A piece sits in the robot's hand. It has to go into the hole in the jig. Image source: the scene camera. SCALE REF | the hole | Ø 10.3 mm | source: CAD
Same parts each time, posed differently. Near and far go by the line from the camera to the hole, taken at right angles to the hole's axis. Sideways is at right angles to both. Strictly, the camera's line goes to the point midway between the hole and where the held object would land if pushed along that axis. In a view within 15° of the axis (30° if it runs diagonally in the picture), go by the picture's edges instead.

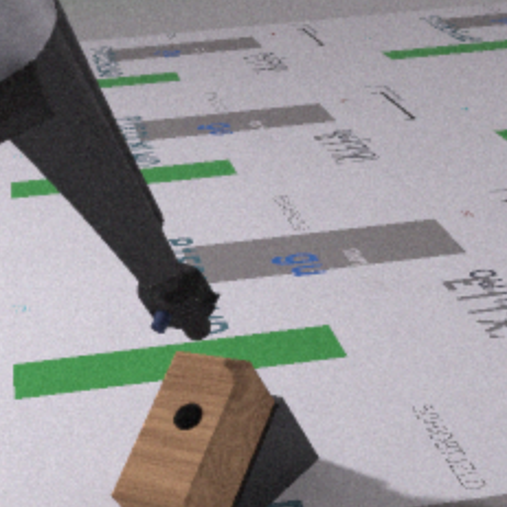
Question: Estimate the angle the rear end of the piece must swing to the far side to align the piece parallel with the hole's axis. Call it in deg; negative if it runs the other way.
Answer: 0
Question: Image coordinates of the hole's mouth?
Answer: (188, 416)

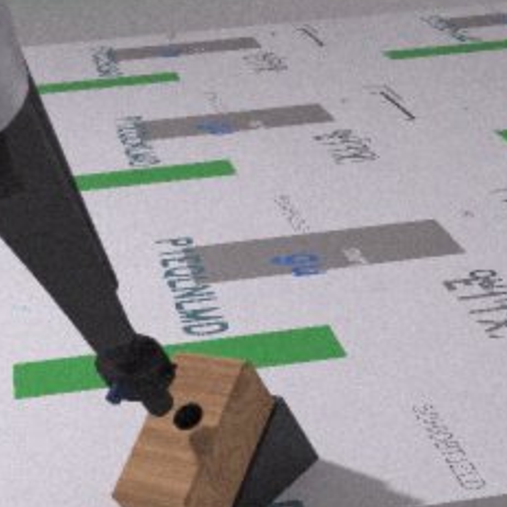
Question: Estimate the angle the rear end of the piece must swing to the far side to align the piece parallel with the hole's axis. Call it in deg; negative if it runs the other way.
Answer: -7
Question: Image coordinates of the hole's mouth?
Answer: (188, 416)

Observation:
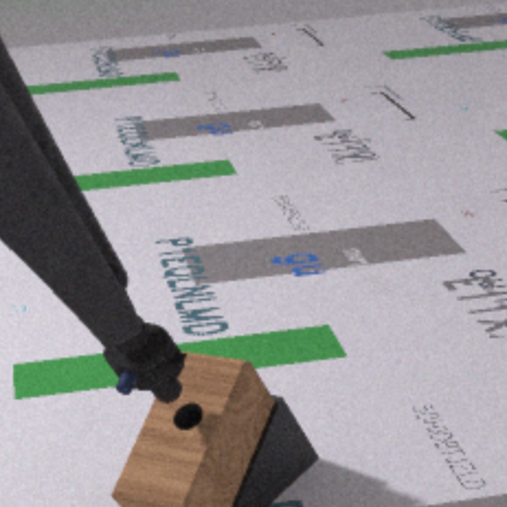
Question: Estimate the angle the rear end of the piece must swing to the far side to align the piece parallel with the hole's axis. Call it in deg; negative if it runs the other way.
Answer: -4
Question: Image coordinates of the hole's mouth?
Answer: (188, 416)

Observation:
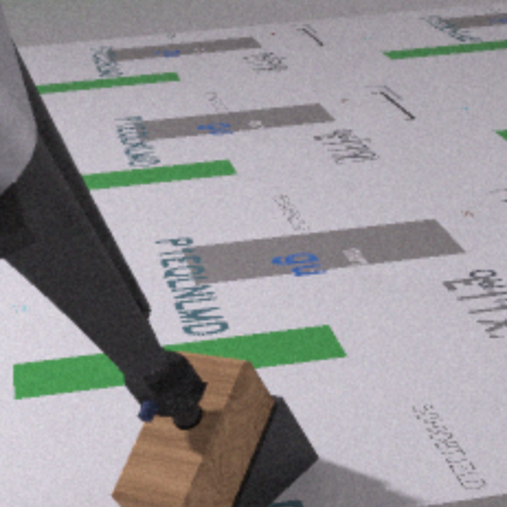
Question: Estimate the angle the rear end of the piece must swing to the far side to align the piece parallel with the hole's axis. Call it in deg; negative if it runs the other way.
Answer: 0
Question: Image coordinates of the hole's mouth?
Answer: (188, 416)

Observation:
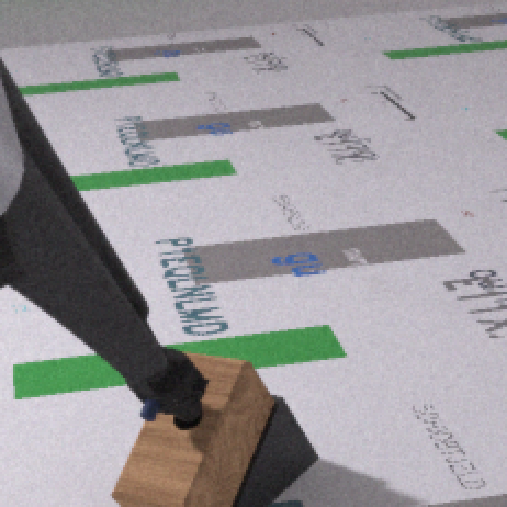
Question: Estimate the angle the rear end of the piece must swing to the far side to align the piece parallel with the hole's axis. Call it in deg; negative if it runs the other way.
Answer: 2
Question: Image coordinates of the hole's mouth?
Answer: (188, 416)

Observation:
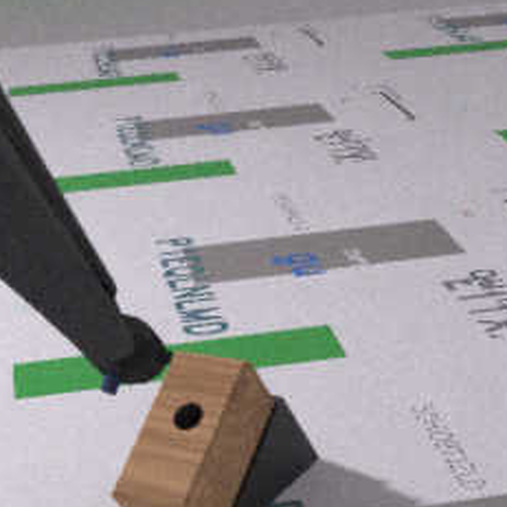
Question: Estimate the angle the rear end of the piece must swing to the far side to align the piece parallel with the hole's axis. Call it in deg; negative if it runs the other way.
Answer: 16
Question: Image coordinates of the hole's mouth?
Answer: (188, 416)

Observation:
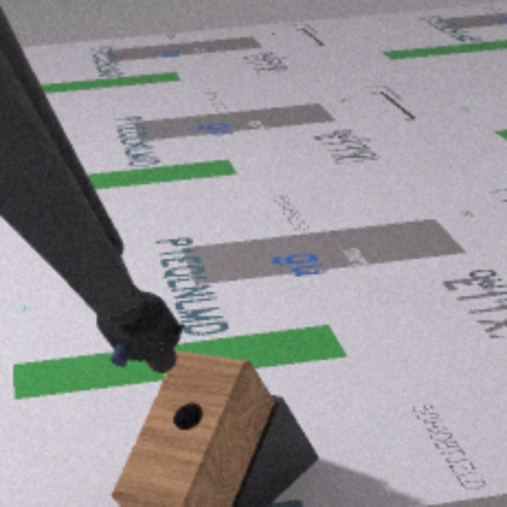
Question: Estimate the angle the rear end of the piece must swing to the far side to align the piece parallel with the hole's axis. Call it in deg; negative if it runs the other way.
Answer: 0
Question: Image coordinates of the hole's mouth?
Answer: (188, 416)

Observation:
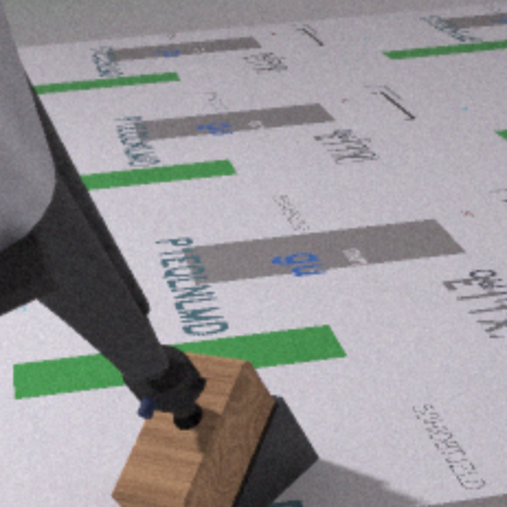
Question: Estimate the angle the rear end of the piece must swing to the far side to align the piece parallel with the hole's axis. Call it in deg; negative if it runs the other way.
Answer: 5
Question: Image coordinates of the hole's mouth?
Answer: (188, 416)
